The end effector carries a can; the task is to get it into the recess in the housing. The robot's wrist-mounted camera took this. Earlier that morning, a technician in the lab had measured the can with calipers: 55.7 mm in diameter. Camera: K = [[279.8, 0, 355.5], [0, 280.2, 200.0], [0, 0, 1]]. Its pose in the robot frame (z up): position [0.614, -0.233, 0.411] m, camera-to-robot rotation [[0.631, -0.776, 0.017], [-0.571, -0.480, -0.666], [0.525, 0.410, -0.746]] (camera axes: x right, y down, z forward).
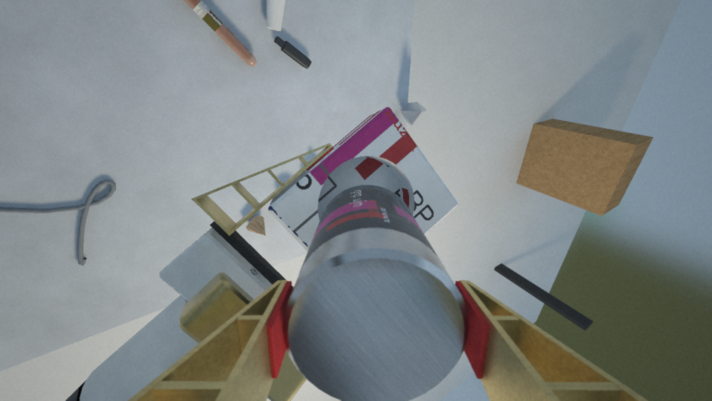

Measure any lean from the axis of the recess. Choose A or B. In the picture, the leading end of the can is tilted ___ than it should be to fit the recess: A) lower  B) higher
B

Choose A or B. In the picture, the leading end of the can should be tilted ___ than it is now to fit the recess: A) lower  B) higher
A

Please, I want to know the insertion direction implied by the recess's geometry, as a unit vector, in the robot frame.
[0.00, -0.44, -0.90]

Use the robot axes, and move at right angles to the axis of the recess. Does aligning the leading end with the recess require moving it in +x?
yes

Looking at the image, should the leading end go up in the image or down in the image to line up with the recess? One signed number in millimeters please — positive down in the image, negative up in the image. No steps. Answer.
-11.4

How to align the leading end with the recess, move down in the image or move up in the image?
up

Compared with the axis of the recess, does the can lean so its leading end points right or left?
right

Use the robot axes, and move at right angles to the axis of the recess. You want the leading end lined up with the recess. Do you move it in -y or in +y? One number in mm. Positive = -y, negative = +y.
-3.4

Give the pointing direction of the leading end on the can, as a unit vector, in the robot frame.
[0.22, -0.52, -0.82]
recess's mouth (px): [368, 206]
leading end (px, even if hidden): [366, 229]
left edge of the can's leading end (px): [323, 228]
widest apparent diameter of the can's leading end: 86 px
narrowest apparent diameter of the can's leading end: 80 px
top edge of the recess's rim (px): [368, 155]
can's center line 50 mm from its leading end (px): [370, 271]
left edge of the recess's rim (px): [317, 208]
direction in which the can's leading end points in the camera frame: [0.01, -0.26, 0.97]
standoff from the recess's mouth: 14.1 mm
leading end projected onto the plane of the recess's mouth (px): [361, 224]
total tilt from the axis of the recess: 14°
